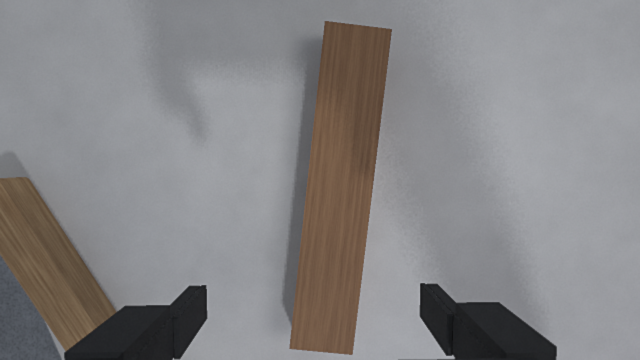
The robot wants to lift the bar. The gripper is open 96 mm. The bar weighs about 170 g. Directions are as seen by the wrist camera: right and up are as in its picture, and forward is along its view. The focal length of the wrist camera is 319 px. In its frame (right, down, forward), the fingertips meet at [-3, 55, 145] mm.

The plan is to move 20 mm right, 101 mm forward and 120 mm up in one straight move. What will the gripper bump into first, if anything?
The table

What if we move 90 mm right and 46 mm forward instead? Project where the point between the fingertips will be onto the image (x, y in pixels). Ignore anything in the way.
[466, 271]

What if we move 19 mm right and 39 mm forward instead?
[347, 275]
